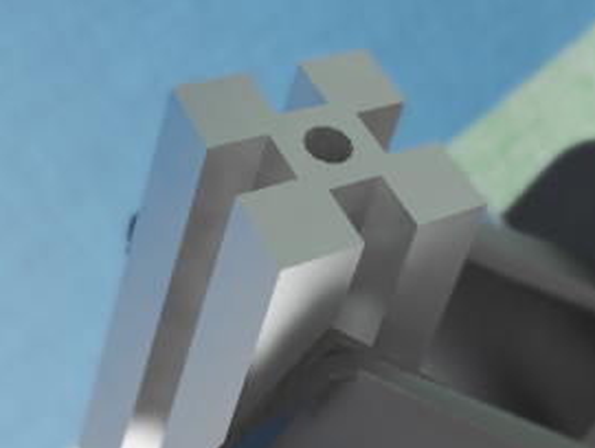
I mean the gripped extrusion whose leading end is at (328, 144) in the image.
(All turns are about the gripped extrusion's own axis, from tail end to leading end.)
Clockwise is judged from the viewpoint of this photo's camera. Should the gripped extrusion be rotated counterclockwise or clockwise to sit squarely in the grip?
clockwise
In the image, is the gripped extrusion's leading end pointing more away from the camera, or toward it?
toward
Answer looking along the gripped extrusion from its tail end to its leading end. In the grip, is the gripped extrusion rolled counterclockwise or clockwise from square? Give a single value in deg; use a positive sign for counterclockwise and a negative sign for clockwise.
-10
